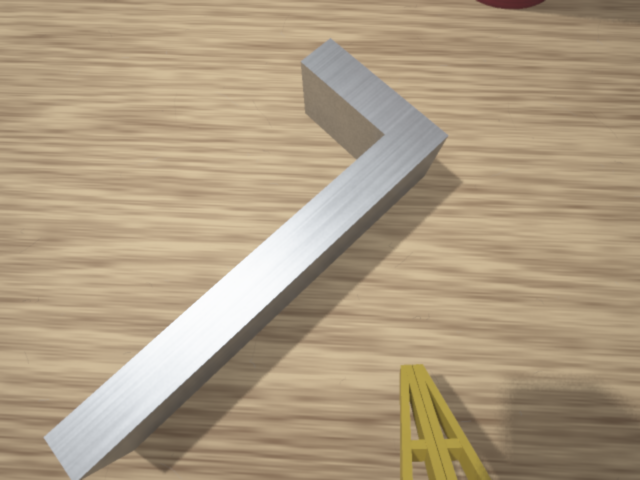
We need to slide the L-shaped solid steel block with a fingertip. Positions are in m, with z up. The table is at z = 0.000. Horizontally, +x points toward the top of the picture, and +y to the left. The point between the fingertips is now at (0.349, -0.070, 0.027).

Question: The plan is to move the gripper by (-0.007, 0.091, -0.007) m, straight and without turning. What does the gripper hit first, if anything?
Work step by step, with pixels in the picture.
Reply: Path of the gripper's tip: (411, 369) to (124, 390)
Height above the table: 0.027 m to 0.019 m
After 0.065 m, a finger hits the L-shaped solid steel block at (192, 380).
Answer: The L-shaped solid steel block
